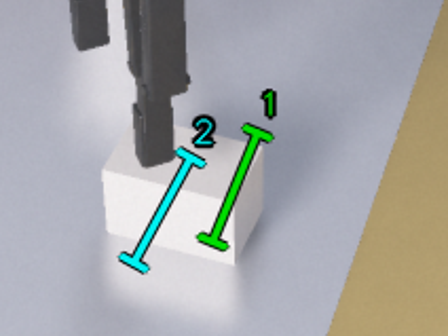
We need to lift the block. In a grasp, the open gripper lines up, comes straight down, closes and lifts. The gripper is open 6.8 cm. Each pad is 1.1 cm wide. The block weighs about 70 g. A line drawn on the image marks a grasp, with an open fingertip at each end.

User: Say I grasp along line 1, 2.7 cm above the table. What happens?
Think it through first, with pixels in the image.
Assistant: Open fingertips: [212, 241] and [257, 132]
Way in: clear.
The fingers overlap it by 1.0 cm from their tips.
Width at the pads: 3.5 cm
Once gripped, the pads press on it head-on.
Weight: about 70 g
Center of mass: [184, 189], 2.4 cm horizontally from the middle of where it's gripped
The pads can hold that.
Answer: It's held firmly, and lifts cleanly.
